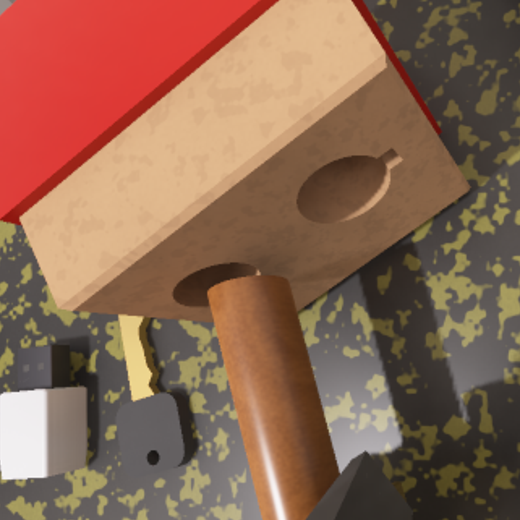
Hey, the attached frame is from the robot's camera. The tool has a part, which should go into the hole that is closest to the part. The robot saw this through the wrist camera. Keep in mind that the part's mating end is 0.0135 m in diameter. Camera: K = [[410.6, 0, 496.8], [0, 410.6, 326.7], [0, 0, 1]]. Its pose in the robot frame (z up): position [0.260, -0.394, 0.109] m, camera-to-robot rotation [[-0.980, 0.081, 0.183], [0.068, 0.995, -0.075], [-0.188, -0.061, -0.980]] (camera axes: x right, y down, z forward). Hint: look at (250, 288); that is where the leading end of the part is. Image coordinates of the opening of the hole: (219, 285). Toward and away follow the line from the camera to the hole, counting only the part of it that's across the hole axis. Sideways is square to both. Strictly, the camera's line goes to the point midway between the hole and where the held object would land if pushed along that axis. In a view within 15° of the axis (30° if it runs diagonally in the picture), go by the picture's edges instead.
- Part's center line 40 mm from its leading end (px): (303, 498)
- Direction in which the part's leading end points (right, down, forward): [-0.30, -0.95, 0.10]
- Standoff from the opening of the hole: 3.1 mm
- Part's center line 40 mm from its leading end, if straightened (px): (349, 478)
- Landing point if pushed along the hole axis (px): (243, 275)

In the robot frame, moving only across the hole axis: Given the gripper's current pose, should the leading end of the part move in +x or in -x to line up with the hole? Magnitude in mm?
+x, 3.7 mm

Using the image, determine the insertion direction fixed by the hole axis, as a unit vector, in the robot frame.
[0.47, -0.88, 0.00]

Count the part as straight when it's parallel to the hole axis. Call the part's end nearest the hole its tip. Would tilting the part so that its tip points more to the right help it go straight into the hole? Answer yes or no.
no

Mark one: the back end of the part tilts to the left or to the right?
left

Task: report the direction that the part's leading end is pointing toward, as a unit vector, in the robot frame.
[0.23, -0.97, 0.02]

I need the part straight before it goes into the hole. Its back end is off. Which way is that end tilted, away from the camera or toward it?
Away from the camera.
